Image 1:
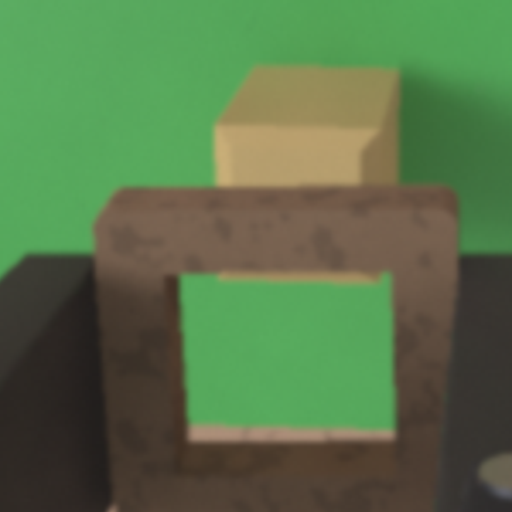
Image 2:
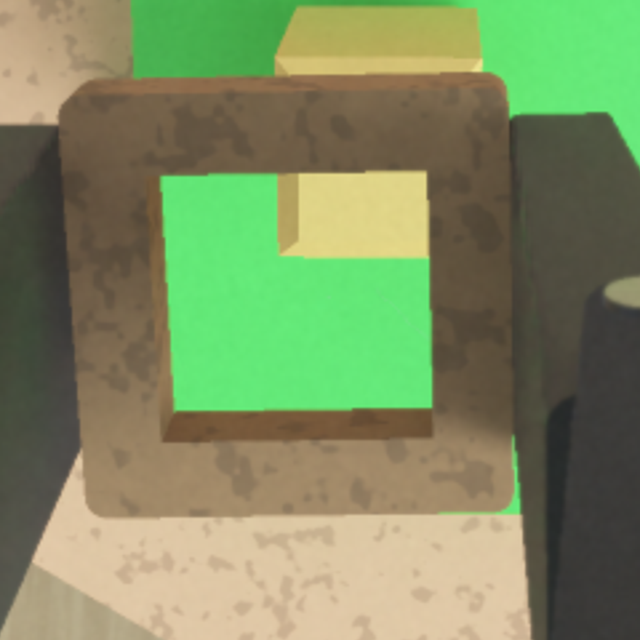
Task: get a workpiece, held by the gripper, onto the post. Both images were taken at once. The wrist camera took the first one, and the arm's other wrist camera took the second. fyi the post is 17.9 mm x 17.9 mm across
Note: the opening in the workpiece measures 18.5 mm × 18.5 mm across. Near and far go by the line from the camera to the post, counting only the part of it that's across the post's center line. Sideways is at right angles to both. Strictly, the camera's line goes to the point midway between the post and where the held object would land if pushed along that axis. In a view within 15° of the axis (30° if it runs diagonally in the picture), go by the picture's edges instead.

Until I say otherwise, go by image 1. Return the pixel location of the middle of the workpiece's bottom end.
(290, 344)
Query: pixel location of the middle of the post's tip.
(296, 210)
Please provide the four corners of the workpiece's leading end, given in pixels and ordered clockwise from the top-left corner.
(109, 185), (458, 183), (461, 494), (131, 496)
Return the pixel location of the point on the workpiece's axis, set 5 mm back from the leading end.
(284, 368)
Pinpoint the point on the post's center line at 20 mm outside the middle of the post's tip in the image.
(269, 274)
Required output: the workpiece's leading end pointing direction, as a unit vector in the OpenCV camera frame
[-0.01, -0.28, 0.96]
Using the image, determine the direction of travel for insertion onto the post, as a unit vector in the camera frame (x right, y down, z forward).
[0.00, -0.26, 0.97]
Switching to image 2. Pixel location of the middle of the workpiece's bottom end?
(299, 283)
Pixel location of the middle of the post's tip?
(378, 163)
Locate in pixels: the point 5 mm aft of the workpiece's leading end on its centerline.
(293, 302)
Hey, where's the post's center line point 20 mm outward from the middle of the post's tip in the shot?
(370, 221)
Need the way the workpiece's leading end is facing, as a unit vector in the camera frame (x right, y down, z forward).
[0.01, -0.27, 0.96]
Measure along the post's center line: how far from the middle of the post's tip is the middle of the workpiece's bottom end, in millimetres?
37.1 mm
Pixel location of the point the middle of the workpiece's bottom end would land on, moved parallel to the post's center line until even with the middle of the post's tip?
(327, 163)
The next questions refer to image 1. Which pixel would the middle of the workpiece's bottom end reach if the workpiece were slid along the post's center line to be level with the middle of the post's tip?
(336, 211)
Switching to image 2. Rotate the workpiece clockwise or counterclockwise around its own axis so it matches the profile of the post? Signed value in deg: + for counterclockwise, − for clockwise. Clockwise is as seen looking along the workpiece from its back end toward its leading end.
-1.6
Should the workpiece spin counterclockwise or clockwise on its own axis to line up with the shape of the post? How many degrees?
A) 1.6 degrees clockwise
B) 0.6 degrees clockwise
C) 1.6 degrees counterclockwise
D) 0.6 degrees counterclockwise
A
